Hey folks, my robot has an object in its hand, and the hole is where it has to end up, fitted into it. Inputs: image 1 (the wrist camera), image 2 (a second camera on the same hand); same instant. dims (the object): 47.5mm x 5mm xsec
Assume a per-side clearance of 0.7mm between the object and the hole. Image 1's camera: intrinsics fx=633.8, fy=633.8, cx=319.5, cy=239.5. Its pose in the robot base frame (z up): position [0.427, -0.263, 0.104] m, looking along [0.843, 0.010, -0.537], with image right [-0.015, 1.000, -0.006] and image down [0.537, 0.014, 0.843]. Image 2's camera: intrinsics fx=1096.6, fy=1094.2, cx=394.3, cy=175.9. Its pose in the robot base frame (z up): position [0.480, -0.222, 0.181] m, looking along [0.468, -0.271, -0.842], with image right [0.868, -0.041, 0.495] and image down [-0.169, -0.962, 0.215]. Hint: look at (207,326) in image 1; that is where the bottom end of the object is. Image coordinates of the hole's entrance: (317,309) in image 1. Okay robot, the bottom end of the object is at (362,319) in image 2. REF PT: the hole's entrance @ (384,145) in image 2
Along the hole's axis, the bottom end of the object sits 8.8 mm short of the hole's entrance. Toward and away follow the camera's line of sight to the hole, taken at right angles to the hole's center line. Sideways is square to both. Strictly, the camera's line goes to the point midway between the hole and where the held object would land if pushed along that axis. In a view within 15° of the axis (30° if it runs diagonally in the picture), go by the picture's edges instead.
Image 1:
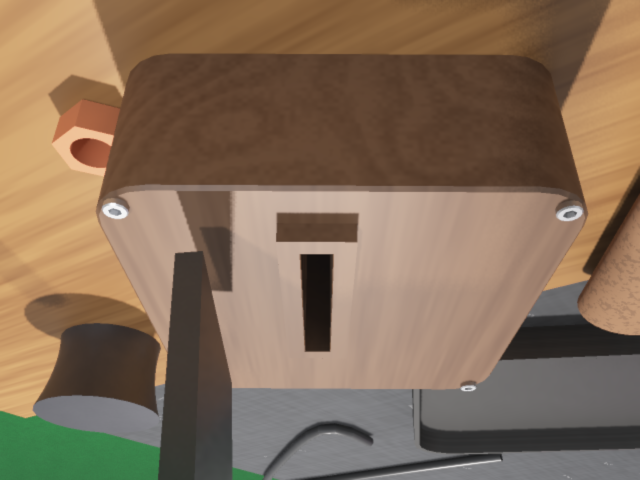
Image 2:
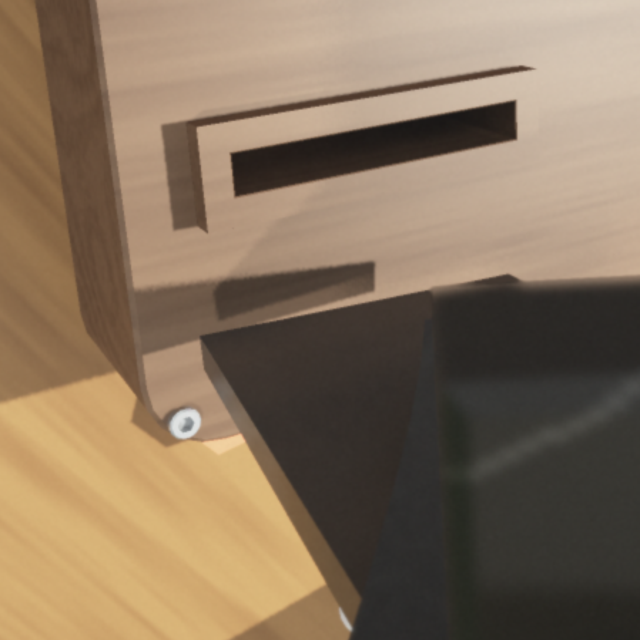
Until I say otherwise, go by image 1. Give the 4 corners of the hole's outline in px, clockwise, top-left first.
(300,254), (333,254), (329,351), (305,351)

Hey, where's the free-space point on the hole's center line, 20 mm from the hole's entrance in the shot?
(316,395)

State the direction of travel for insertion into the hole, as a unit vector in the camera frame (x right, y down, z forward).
[0.01, -0.84, 0.54]

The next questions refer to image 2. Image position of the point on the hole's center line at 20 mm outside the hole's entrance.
(455,174)

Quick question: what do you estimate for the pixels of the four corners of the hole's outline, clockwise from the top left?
(230,153), (515,100), (516,139), (235,197)

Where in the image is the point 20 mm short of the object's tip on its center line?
(410,360)

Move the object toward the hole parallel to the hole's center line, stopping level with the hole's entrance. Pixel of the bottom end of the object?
(335,300)

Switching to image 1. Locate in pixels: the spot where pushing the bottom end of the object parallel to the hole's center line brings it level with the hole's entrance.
(211,288)

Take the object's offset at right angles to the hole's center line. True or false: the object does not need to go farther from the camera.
False

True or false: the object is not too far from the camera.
True

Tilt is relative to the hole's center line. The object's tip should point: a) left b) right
b

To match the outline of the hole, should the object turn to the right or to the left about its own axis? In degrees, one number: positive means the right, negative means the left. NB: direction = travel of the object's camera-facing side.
0

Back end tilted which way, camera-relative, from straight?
Toward the camera.

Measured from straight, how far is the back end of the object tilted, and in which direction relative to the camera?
10°, toward the camera
